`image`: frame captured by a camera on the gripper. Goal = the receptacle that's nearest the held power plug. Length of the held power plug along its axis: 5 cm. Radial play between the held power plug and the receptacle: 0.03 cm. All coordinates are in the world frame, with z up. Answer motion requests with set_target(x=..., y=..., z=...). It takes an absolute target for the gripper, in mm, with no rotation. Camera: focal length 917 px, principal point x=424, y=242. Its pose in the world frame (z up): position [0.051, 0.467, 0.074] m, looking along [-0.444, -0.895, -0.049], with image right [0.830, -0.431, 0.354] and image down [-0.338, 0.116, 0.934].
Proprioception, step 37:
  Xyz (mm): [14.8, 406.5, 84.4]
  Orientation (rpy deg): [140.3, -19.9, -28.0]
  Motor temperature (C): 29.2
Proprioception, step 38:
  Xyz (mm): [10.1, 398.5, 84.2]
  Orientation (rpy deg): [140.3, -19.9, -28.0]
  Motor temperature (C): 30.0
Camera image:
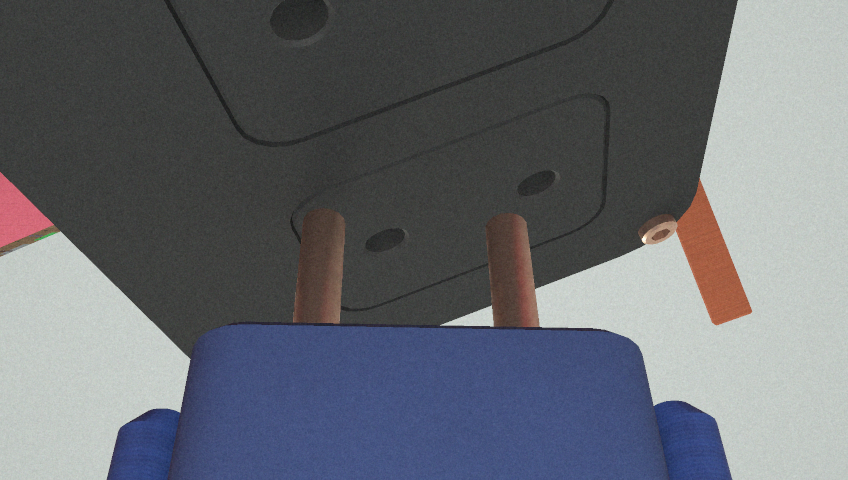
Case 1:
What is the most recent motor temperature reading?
30.0 C

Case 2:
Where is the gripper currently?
[10.1, 398.5, 84.2]

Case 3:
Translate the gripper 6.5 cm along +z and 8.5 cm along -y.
set_target(x=10.1, y=313.5, z=149.2)

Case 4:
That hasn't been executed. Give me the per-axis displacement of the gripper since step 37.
[-4.7, -8.0, -0.2]

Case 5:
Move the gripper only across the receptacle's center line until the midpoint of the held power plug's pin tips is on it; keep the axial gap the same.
set_target(x=10.9, y=387.8, z=88.8)
